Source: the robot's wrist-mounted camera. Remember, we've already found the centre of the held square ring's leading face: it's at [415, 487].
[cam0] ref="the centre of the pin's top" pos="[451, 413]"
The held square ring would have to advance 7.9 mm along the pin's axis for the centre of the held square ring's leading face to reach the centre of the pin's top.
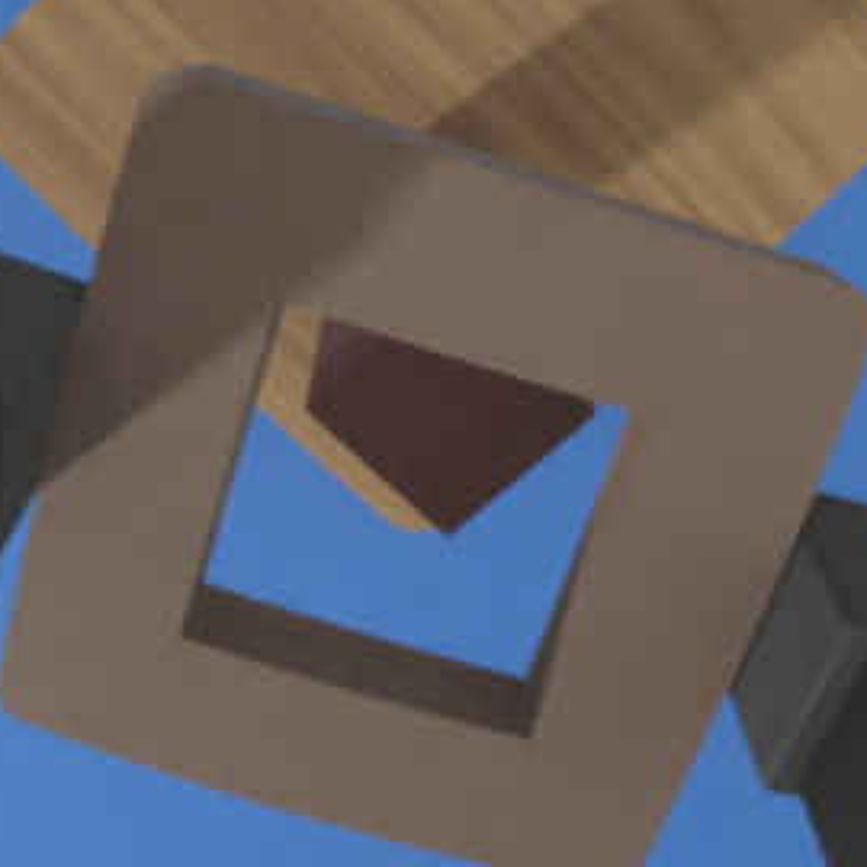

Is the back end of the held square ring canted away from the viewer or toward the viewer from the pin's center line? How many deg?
8° toward
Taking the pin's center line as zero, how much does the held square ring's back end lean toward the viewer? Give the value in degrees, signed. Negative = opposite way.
8
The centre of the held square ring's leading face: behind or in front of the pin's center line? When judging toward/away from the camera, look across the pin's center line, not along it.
Behind
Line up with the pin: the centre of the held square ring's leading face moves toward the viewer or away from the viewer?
Toward
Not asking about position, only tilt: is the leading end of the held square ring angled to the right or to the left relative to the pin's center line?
Right
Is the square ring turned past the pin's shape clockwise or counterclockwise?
counterclockwise
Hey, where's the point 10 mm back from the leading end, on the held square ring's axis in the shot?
[409, 537]
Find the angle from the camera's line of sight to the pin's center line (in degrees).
26
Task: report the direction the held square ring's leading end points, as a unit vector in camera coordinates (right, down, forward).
[-0.02, -0.11, 0.99]
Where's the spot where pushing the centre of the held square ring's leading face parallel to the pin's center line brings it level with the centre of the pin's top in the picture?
[415, 443]
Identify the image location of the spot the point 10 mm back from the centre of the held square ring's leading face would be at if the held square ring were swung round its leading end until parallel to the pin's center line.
[415, 553]
